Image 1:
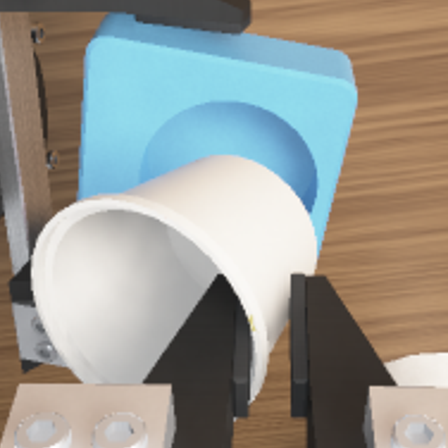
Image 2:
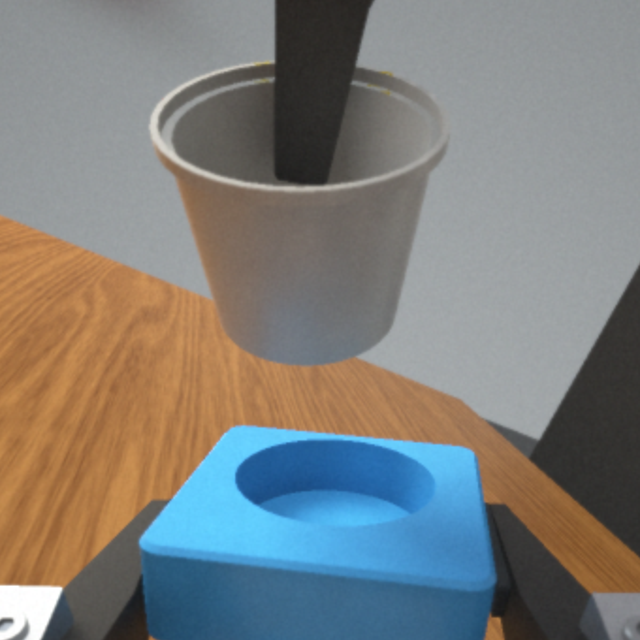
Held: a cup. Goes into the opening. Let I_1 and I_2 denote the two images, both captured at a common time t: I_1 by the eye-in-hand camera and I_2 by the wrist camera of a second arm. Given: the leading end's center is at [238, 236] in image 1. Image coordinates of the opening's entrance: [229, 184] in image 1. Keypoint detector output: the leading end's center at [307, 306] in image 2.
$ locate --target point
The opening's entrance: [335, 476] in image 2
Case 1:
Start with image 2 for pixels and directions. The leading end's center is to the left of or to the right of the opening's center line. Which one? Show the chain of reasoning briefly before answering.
Leading end at [307, 306], opening at [335, 476]
Gap along the axis ≈ 31.4 mm
Pushed straight in, it lands at [302, 468]
Its miss has a component of 33.5 px left
Scale that way ≈ 5.11 px/mm
Offset = 33.5 / 5.11 = 6.6 mm
Answer: left

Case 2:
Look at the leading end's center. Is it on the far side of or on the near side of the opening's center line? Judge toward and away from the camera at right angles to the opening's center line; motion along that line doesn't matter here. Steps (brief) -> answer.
Image 2: leading end at [307, 306], opening at [335, 476]
Image 1: leading end at [238, 236], opening at [229, 184]
Let g be the gap along the axis, d the offset away from image 2's camera, and s the offset to the right in image 2
s ≈ -6.5 mm
In image 2 it looks 29.7 mm out along the axis: 0.91 g + 0.42 d + 0.01 s = 29.7
In image 1 it looks 2.6 mm across the axis (right is positive): 1.0 d + 0.08 s = 2.6
Solving: g = 31.3 mm, d = 3.1 mm
Answer: far side

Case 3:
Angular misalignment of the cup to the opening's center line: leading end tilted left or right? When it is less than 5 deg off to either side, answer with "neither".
neither

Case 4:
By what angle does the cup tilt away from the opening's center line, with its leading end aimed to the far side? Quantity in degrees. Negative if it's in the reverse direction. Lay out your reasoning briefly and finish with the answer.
If it were straight, the cup would be seen about 79° from end-on
It's seen about 54° from end-on
Its back end leans 79 - 54 = 25° to the near side, so its leading end points to the far side
Answer: 25
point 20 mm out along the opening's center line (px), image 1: [224, 233]
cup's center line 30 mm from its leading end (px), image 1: [146, 319]
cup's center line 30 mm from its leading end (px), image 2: [301, 126]
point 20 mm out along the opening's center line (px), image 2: [341, 376]
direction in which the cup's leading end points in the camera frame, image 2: [-0.01, 0.62, 0.79]
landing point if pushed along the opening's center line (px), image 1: [244, 158]

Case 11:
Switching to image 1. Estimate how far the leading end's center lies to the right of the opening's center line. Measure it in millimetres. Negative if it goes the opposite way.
2.7

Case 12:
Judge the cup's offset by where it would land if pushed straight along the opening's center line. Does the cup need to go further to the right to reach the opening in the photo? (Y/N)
N
